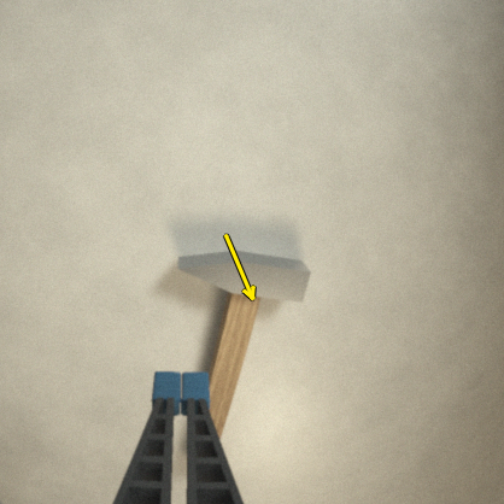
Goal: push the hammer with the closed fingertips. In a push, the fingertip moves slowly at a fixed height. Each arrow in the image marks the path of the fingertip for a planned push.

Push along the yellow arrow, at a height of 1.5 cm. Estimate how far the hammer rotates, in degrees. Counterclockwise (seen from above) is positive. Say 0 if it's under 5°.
0

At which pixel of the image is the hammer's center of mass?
(249, 291)

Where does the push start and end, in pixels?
From (226, 235) to (252, 297)
